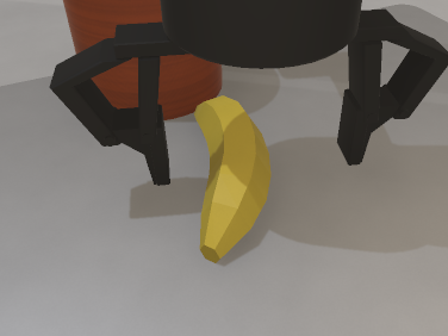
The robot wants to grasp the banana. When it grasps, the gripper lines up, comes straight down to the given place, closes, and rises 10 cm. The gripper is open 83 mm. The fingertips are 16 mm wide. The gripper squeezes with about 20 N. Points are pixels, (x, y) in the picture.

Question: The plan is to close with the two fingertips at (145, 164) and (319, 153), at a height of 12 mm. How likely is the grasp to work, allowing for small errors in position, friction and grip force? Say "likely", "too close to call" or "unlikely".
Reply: too close to call
